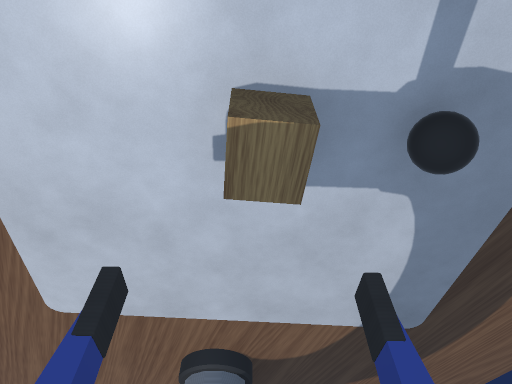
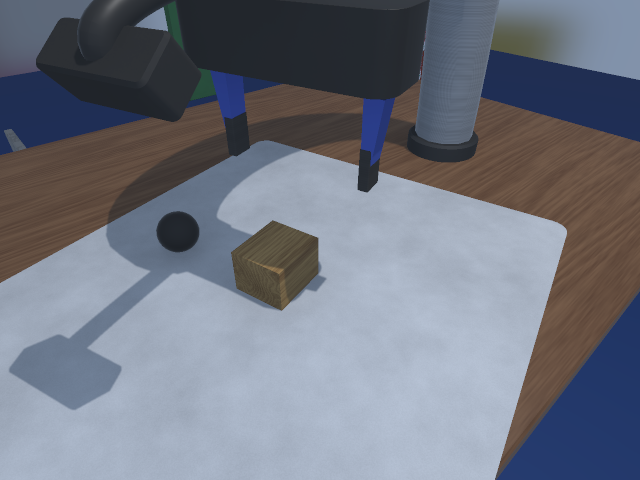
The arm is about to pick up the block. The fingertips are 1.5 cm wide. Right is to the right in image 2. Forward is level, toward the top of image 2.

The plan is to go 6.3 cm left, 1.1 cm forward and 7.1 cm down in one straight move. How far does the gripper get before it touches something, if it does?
About 8.4 cm
